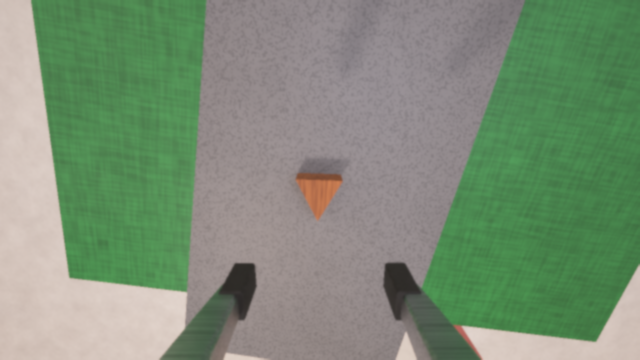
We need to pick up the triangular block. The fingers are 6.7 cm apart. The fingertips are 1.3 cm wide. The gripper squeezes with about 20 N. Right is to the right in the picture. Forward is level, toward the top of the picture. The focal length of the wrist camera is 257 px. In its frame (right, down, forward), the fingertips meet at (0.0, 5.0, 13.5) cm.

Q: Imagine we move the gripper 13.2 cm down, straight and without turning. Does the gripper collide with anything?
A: No.

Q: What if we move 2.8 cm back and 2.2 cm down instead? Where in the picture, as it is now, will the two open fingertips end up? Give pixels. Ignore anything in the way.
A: (267, 291) and (372, 291)

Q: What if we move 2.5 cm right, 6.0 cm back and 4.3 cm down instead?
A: (308, 307) and (398, 307)
